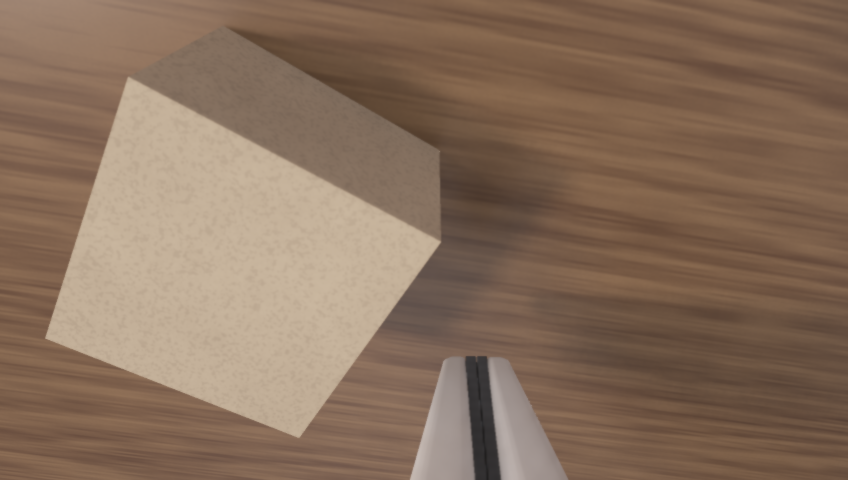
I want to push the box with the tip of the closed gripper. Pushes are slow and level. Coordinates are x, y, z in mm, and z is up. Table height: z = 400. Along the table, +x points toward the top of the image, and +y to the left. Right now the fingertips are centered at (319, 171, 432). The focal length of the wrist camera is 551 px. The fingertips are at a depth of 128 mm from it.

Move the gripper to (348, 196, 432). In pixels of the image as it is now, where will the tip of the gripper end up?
(359, 261)

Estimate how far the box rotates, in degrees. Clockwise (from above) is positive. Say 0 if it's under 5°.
-15
